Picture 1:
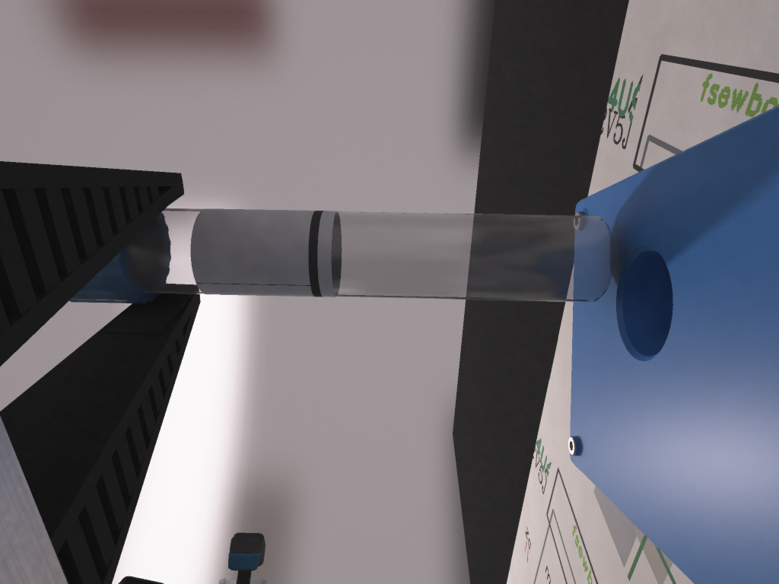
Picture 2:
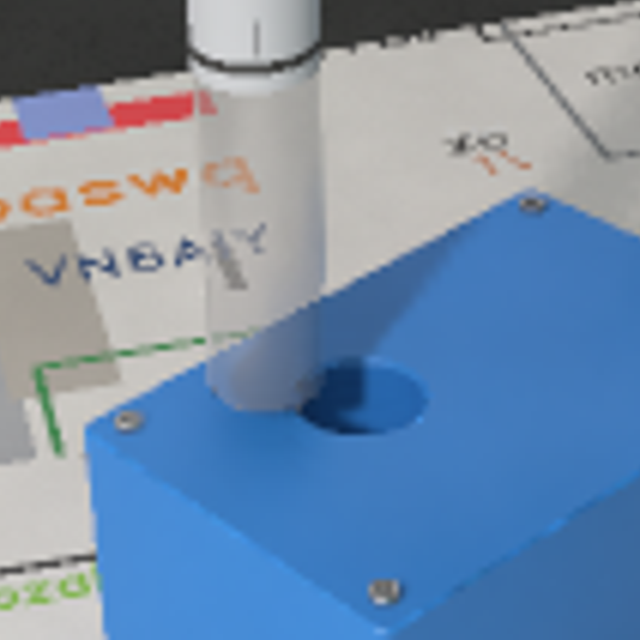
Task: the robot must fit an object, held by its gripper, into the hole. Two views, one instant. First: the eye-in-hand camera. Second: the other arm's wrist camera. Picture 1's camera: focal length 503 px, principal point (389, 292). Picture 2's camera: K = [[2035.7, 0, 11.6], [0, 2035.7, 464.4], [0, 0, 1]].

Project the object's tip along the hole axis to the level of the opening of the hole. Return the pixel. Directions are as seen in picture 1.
(615, 259)

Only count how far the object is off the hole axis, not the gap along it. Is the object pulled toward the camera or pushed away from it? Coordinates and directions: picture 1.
pushed

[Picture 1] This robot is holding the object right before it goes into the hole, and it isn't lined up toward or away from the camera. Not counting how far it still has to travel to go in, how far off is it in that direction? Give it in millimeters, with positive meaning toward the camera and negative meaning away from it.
-11 mm

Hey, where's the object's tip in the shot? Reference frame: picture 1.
(597, 259)

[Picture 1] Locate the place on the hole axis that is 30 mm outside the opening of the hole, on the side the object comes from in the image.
(471, 299)

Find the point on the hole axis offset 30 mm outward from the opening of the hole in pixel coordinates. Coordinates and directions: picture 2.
(360, 220)

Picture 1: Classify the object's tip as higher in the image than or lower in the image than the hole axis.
higher

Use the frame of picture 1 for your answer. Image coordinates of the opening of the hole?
(641, 303)

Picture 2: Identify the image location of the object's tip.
(266, 383)

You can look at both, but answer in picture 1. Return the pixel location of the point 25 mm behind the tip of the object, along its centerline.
(471, 256)

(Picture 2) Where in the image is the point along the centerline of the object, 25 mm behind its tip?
(261, 238)

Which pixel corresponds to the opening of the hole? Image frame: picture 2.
(360, 395)

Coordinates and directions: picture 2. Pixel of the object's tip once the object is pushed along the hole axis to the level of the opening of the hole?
(267, 402)
